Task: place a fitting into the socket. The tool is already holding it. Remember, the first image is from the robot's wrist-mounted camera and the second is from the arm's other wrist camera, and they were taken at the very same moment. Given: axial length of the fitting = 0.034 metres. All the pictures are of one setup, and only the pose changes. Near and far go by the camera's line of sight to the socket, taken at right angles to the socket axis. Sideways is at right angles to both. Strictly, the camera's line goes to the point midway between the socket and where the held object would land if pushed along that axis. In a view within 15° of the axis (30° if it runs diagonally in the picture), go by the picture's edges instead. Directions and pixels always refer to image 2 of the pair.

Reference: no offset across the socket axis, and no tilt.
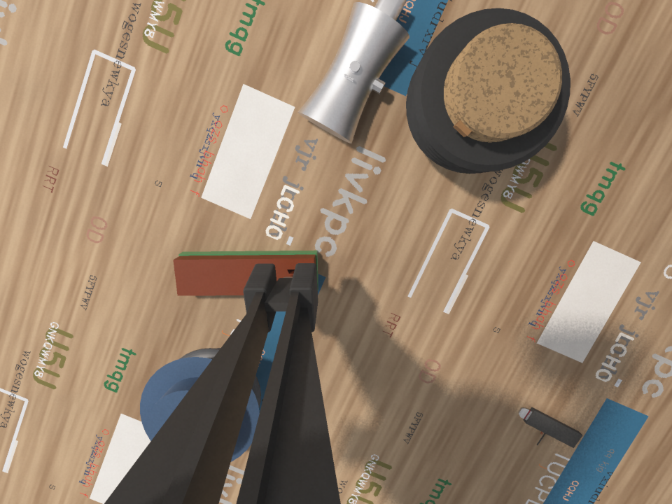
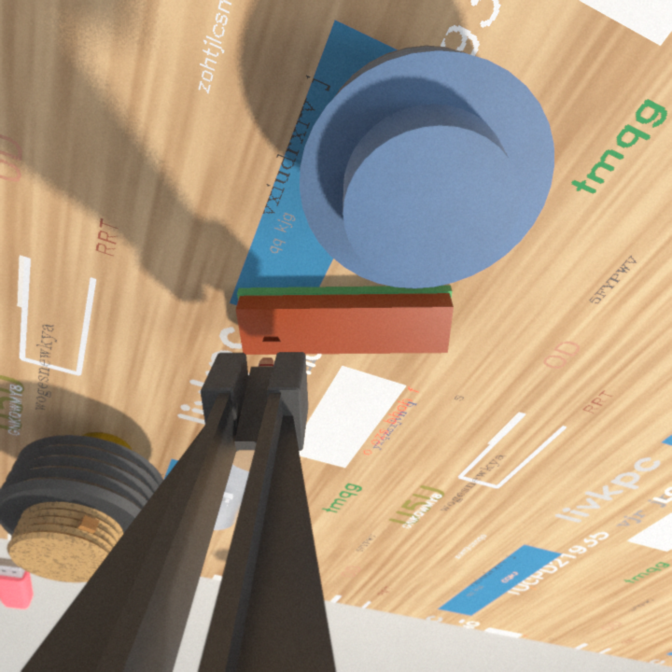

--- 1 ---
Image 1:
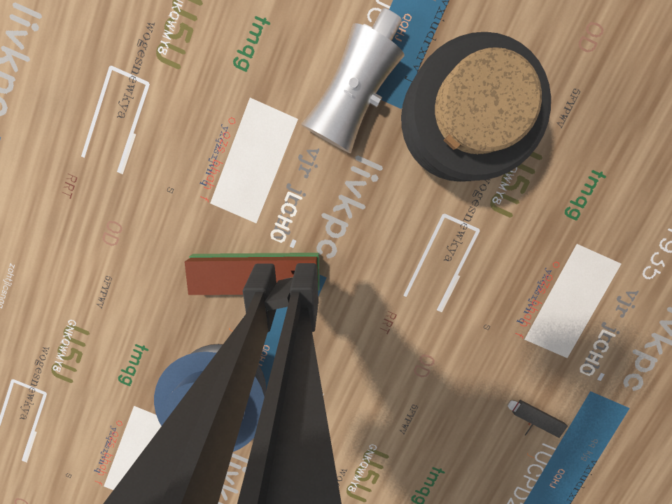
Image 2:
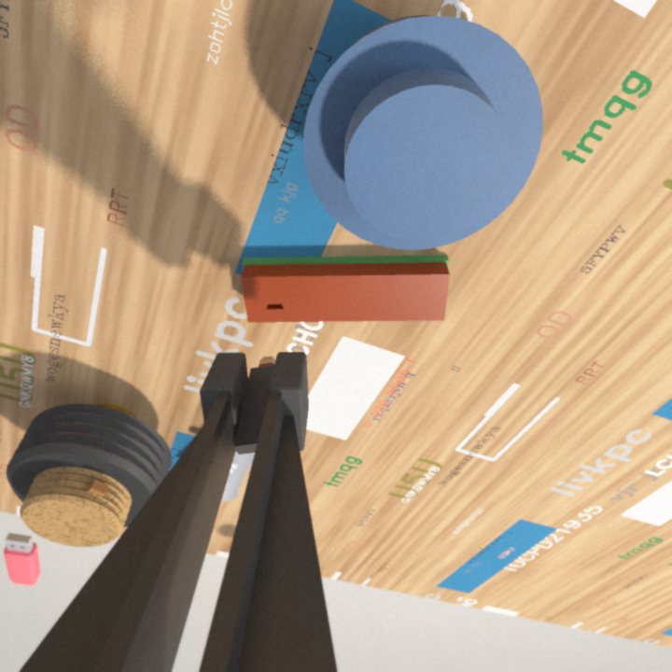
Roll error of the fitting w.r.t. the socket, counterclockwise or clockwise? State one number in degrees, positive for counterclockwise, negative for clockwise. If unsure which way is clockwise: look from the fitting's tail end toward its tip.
+11

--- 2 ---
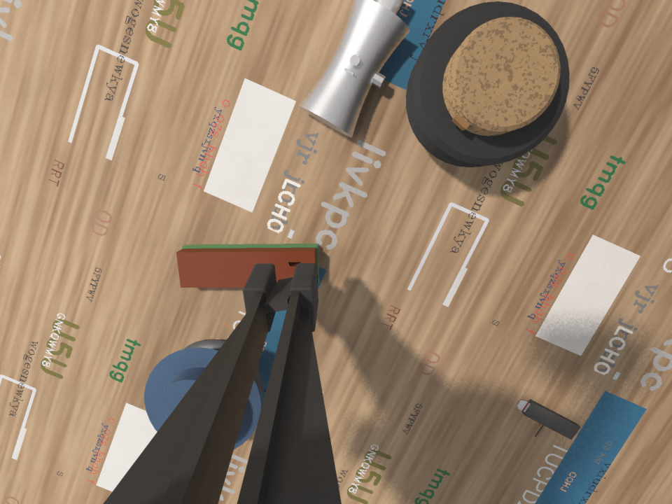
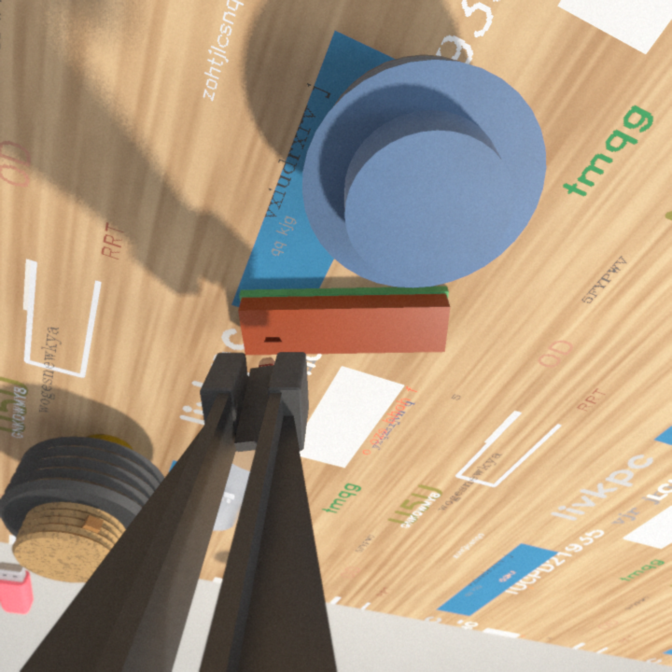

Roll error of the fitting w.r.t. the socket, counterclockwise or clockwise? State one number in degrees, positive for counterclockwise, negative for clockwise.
+9

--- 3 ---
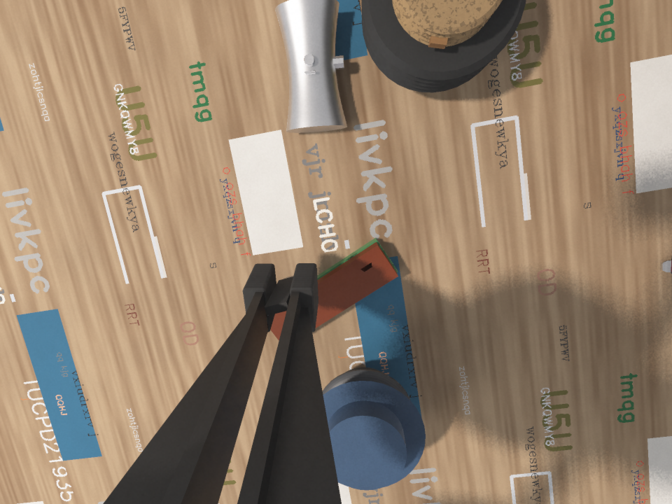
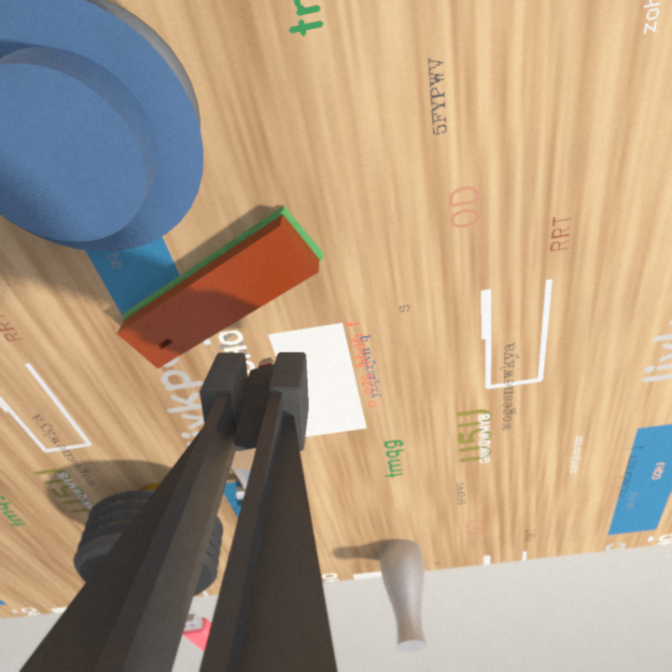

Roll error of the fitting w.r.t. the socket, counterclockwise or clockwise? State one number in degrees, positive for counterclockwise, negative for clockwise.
-19
